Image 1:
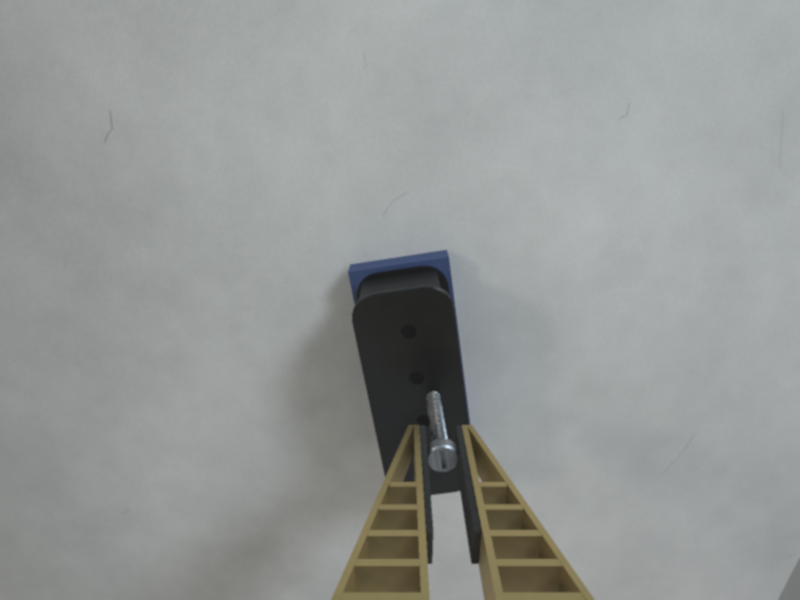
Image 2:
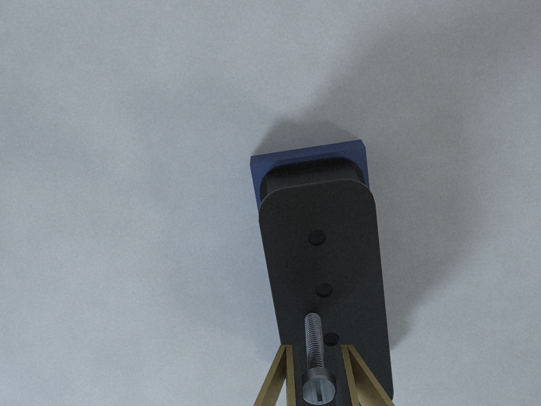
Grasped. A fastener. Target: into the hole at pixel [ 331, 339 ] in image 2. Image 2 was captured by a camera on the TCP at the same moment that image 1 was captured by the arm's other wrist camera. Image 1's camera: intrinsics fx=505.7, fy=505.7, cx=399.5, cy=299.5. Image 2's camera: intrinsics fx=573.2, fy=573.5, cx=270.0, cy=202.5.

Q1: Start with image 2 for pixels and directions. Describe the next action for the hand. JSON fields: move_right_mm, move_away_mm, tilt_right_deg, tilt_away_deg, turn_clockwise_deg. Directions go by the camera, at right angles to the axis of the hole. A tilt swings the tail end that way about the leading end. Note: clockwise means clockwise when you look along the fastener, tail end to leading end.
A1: {"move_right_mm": 4.8, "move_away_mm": 8.4, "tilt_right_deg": 1, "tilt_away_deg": 0, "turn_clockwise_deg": 0}
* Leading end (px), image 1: x=433, y=397
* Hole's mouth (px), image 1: x=416, y=378
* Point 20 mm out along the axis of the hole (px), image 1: x=418, y=411
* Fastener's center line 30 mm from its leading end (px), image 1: x=441, y=452
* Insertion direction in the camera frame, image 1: [0.00, -0.37, 0.93]
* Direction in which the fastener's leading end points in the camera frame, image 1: [-0.02, -0.37, 0.93]
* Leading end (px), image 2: x=312, y=319
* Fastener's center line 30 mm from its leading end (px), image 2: x=317, y=383
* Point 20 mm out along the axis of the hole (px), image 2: x=338, y=381
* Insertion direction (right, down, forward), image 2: [0.00, -0.37, 0.93]
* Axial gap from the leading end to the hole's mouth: 0 mm
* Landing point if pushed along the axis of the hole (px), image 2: x=312, y=318
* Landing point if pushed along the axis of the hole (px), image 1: x=433, y=396
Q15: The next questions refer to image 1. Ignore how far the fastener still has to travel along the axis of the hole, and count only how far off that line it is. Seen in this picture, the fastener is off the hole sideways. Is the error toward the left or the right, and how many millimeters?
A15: Toward the right, 5 mm
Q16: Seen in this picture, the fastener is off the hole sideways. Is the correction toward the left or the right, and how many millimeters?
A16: Toward the left, 5 mm
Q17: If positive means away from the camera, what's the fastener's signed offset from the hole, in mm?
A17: +8 mm
